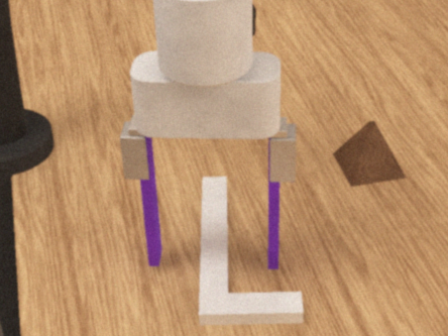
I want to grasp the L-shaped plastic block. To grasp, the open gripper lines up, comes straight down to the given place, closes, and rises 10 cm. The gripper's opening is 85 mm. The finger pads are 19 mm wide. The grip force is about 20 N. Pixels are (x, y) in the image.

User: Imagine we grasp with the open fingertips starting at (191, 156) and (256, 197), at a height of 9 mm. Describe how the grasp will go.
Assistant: It slips out as the fingers close.
